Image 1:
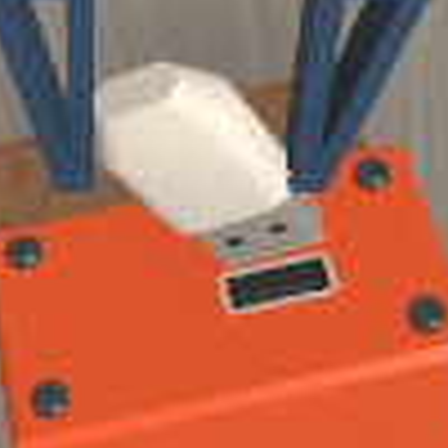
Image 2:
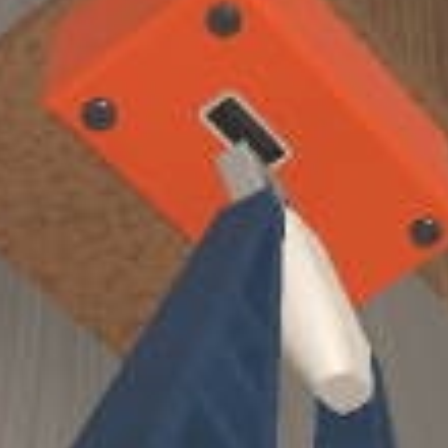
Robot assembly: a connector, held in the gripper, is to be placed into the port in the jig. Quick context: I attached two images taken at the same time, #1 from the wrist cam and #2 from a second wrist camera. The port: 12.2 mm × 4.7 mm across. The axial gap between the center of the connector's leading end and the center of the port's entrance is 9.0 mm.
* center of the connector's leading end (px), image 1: [275, 239]
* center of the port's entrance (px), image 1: [277, 283]
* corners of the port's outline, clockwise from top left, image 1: [223, 278], [321, 256], [332, 288], [232, 310]
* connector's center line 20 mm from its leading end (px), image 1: [198, 158]
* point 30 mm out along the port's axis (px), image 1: [266, 121]
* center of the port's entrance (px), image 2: [245, 134]
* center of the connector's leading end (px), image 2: [248, 169]
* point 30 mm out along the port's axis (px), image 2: [255, 270]
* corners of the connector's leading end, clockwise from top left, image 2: [213, 156], [243, 138], [282, 182], [253, 199]
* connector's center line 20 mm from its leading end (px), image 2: [301, 291]
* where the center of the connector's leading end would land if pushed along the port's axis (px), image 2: [245, 133]
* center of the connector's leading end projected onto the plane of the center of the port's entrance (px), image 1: [278, 283]
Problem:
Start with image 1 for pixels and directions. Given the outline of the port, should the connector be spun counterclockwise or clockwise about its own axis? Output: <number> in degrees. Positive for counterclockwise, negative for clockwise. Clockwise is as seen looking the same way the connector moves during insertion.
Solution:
10
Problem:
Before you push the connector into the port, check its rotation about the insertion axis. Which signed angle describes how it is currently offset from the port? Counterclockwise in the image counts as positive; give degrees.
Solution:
-10°
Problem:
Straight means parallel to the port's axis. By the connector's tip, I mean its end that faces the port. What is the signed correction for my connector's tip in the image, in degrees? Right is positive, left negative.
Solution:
-22°
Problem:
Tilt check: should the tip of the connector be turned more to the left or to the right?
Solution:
left
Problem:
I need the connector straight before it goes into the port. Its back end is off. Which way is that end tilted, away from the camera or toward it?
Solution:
Toward the camera.
